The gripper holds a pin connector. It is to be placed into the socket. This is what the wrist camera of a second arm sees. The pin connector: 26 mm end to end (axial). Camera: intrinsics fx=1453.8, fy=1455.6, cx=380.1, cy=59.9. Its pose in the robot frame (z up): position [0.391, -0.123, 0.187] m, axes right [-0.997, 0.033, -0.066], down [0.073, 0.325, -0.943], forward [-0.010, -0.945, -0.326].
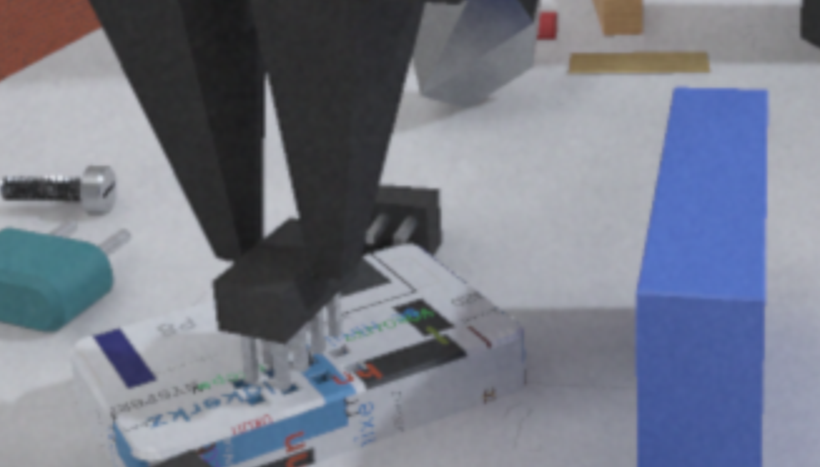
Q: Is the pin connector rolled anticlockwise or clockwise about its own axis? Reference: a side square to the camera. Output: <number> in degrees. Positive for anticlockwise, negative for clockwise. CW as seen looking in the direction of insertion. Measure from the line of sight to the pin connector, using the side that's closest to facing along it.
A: -33
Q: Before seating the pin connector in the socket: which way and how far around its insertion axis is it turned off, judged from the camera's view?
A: counterclockwise 36°
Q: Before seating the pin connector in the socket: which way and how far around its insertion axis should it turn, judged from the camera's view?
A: clockwise 36°
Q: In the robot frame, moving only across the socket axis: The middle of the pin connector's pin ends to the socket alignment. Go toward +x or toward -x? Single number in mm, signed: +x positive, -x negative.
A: -0.3
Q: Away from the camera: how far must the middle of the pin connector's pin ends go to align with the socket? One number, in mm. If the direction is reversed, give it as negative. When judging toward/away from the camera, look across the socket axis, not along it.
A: -1.1
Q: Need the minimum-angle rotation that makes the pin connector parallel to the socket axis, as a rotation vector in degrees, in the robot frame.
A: [0, 0, 0]
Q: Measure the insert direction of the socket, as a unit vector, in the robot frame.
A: [0.00, 0.00, -1.00]
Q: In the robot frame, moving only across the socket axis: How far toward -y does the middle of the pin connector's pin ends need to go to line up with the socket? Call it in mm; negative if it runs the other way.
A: -1.1
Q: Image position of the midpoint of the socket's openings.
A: [298, 374]
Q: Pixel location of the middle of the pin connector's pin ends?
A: [295, 356]
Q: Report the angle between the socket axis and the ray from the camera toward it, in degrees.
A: 59 degrees
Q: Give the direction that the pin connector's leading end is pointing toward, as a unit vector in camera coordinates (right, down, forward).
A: [0.07, 0.94, 0.33]
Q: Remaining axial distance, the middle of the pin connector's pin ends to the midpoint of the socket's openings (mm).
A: 3.8 mm
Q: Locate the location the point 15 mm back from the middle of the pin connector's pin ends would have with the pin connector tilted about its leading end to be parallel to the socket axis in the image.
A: [289, 297]
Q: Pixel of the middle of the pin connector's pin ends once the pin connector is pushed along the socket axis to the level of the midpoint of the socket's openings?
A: [296, 371]
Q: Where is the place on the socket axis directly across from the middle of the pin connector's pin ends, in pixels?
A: [296, 359]
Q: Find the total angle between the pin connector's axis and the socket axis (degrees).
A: 0 degrees
